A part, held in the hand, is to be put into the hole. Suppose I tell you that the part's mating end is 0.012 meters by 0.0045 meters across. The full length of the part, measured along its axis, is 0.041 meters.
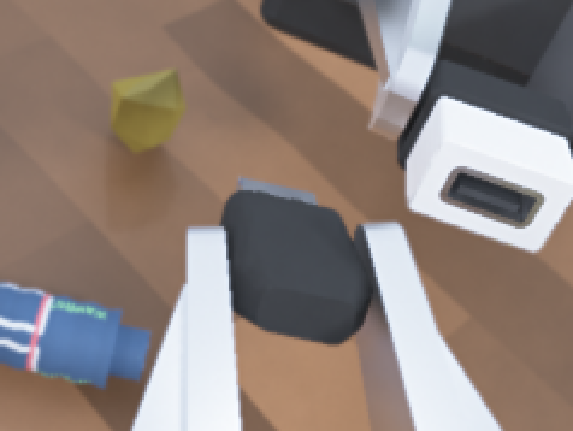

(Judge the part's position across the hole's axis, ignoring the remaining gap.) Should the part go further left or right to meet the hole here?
right

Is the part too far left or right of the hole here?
left

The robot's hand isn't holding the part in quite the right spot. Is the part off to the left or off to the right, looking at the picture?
It's off to the left.

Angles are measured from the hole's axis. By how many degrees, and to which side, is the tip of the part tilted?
11° to the left

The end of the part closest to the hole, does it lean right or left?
It leans left.

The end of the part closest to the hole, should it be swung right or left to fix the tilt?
It should be swung right.

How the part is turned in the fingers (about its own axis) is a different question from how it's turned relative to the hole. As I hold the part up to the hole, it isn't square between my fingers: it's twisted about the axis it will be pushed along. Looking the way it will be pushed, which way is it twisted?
Clockwise

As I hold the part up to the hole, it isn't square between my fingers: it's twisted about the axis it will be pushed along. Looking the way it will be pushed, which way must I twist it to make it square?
Counterclockwise

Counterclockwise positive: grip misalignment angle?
-14°

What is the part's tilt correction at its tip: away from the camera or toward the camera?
The tip needs 14° toward the camera.

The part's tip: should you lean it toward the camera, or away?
toward

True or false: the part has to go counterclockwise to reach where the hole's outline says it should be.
False.

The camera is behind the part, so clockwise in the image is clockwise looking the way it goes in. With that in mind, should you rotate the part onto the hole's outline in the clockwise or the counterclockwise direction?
Rotate it in the clockwise direction.
